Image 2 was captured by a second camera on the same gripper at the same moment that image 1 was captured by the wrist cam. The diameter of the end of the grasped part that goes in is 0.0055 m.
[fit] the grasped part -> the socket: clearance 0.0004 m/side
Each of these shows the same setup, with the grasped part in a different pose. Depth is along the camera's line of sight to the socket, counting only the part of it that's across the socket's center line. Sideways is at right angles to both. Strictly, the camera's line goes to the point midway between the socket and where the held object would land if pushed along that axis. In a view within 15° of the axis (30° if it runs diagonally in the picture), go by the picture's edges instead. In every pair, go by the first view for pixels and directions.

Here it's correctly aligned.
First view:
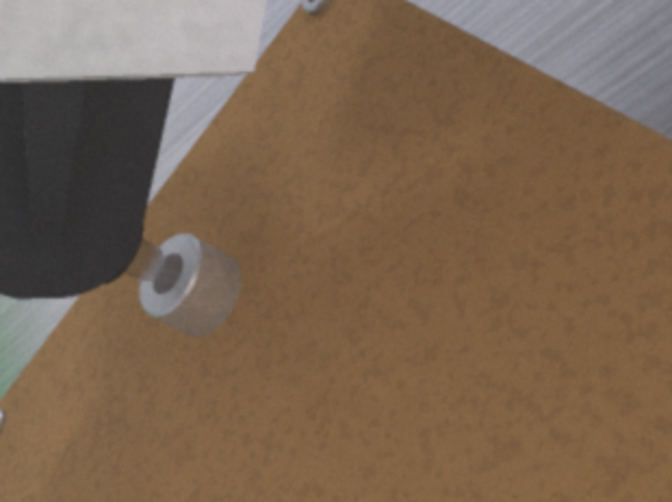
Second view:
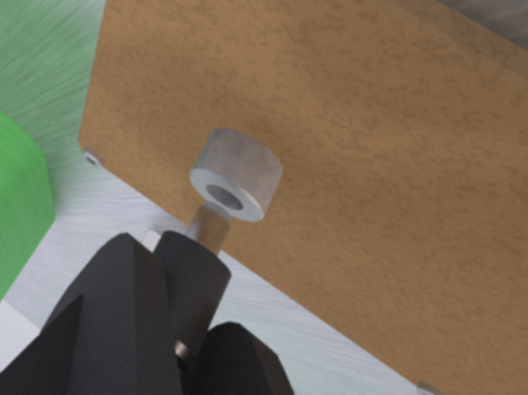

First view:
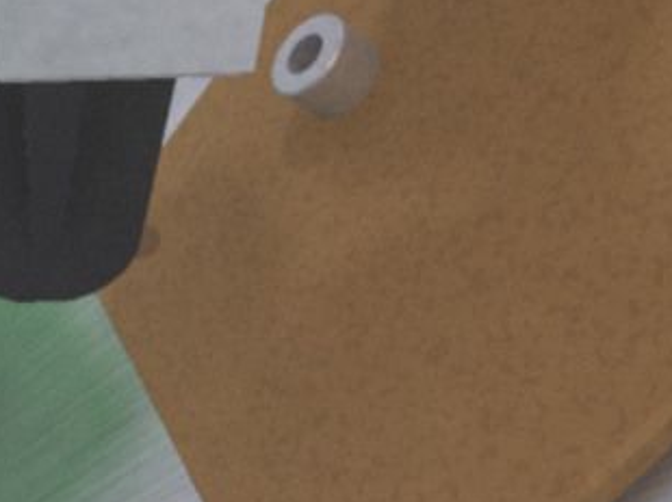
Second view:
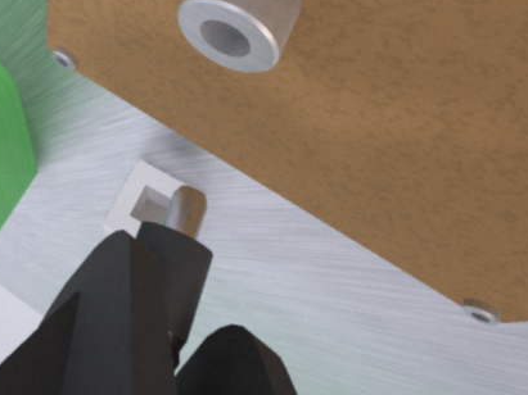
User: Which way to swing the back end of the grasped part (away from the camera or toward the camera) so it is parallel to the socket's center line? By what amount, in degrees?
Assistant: away, 6°
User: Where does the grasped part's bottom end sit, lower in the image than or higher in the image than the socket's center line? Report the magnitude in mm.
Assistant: lower, 33.2 mm
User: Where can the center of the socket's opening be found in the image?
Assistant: x=304, y=53
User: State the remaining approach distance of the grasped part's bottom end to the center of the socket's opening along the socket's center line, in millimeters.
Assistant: 6.4 mm

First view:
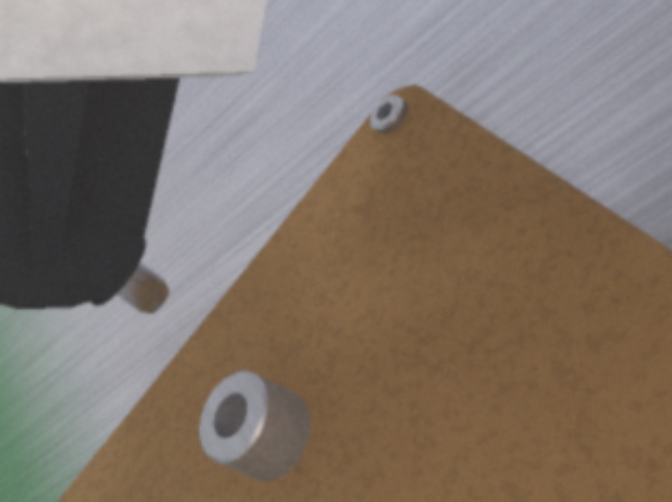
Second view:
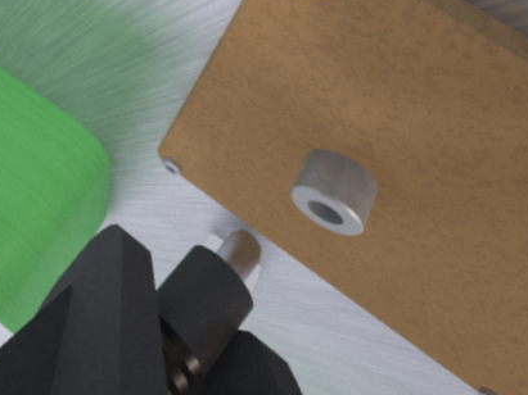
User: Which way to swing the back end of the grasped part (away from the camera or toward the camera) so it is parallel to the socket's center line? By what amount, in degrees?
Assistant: toward, 10°
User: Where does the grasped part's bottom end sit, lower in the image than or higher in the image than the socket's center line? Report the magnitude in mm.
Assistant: higher, 9.5 mm
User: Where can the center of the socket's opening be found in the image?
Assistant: x=230, y=415
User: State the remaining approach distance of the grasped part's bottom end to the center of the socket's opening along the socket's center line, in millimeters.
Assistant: 13.0 mm

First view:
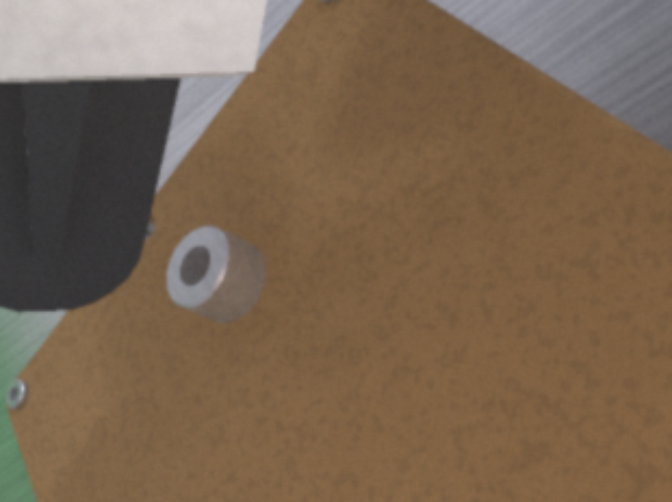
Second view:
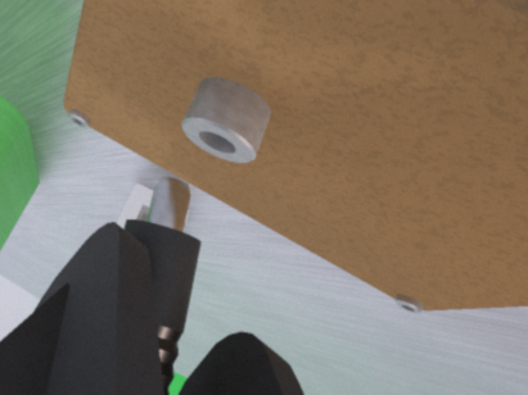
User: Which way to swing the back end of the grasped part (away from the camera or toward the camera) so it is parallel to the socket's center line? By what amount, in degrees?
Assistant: away, 9°
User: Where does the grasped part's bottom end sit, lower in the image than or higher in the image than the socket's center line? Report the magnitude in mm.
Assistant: higher, 2.2 mm
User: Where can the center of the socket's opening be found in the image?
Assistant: x=194, y=265
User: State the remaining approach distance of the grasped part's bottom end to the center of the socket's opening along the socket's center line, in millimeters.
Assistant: 8.7 mm

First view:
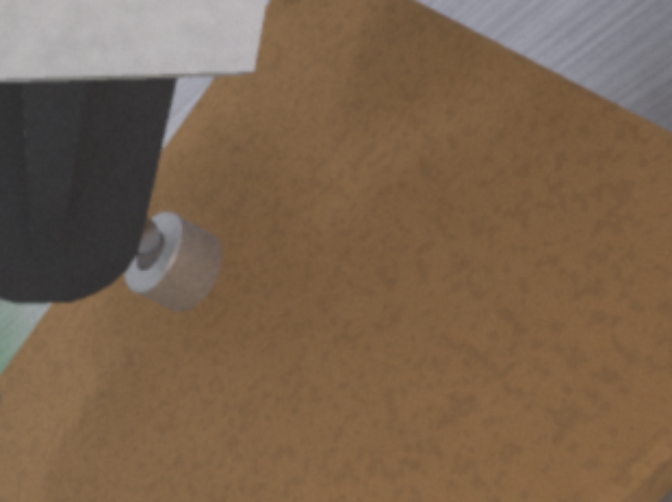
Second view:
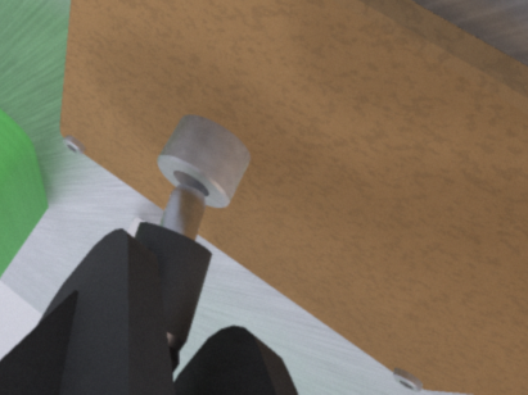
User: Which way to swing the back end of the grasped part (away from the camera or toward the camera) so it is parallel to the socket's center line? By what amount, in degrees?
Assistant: away, 9°
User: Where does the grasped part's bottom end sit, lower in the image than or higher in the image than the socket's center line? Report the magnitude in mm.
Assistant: higher, 1.5 mm
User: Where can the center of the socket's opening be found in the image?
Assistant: x=150, y=250
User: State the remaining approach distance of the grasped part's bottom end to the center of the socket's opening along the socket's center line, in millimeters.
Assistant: 1.4 mm
